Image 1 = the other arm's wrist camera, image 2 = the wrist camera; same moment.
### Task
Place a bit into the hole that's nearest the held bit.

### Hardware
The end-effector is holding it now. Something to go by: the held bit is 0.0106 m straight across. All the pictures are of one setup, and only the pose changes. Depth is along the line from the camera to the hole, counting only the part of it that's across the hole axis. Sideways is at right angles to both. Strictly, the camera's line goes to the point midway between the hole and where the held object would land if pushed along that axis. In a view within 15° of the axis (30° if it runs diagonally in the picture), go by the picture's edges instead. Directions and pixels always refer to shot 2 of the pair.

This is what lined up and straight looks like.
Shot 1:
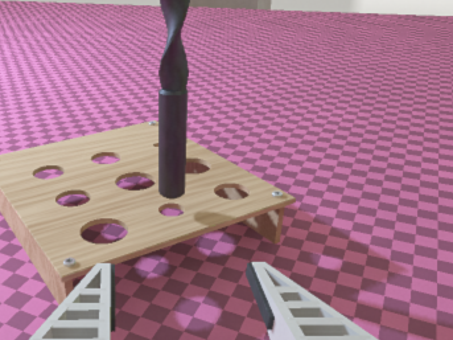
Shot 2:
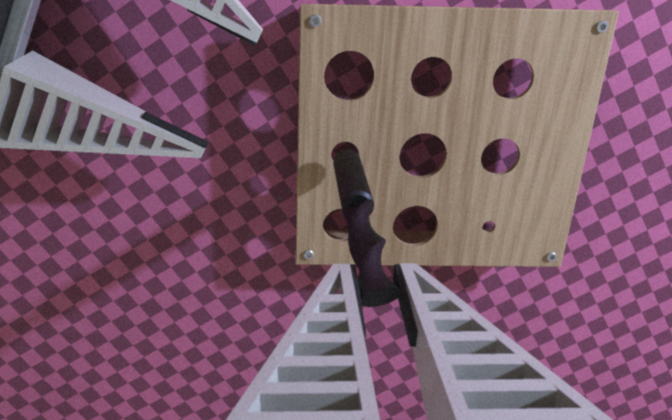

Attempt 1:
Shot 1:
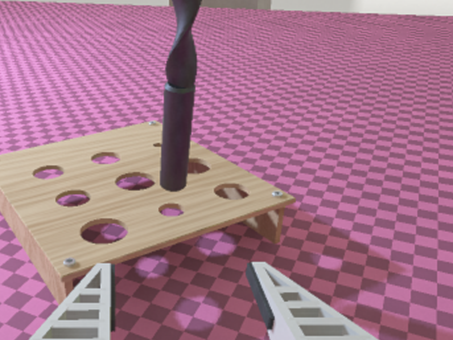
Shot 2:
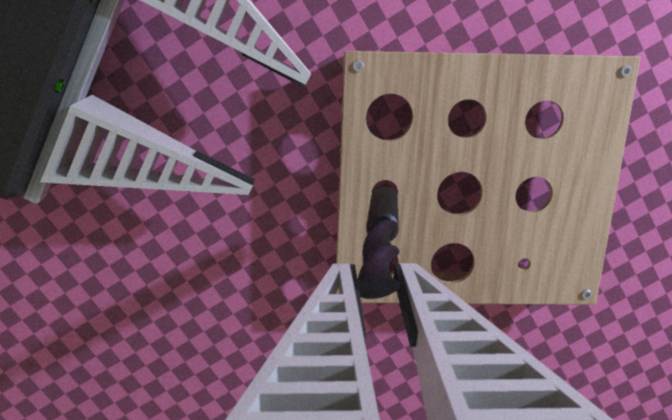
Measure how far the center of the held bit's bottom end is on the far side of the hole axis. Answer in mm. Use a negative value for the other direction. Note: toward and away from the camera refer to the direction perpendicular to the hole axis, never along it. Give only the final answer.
-2

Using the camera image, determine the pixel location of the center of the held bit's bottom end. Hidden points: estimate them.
(384,198)

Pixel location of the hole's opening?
(384,193)

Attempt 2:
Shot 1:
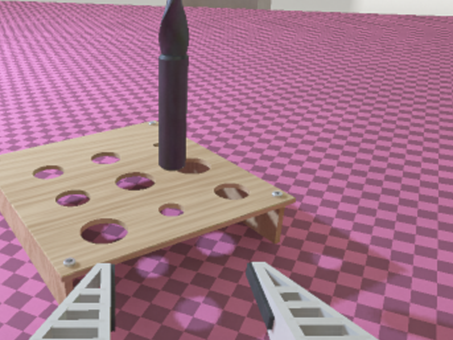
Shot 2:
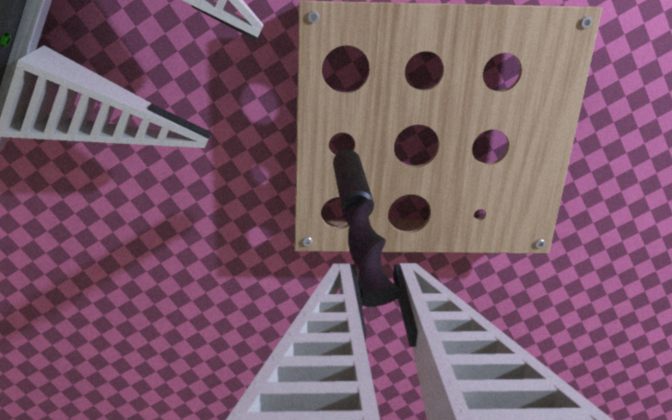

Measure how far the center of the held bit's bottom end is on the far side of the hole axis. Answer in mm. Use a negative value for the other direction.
0

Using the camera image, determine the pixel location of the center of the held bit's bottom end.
(346,161)

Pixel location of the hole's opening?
(342,145)

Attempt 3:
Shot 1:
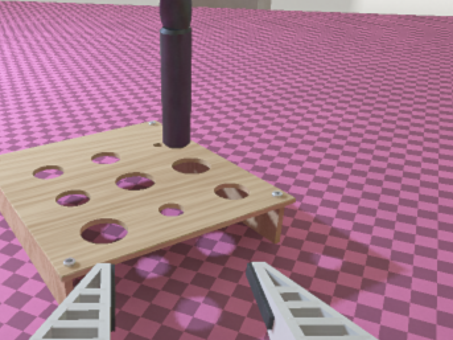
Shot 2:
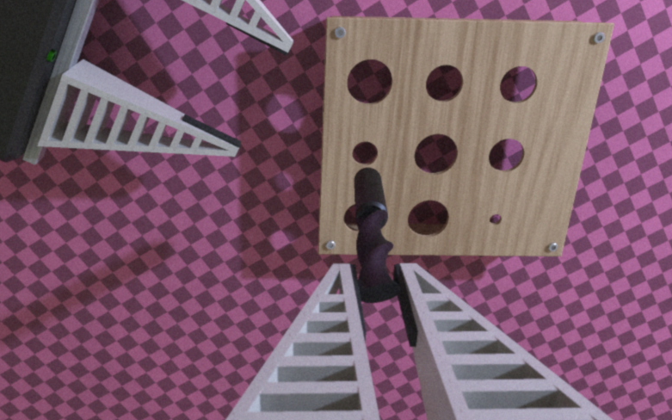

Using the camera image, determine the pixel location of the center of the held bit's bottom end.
(367,179)

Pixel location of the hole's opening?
(365,153)

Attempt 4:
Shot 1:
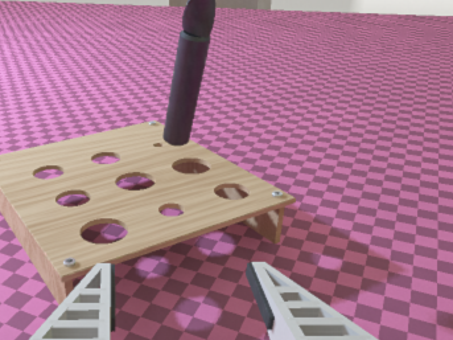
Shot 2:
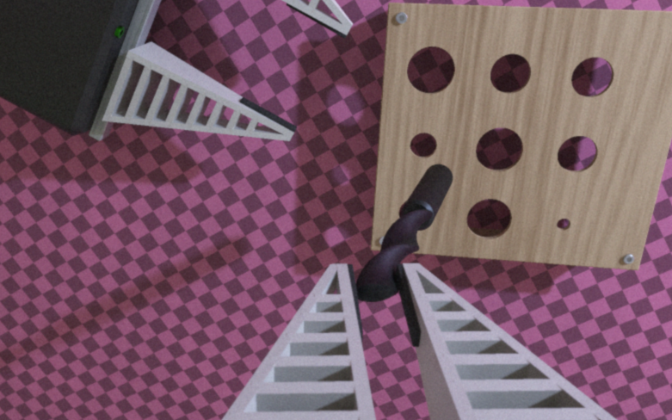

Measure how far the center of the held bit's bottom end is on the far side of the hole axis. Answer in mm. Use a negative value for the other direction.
6

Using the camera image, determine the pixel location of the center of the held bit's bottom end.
(439,176)

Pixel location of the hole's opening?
(423,145)
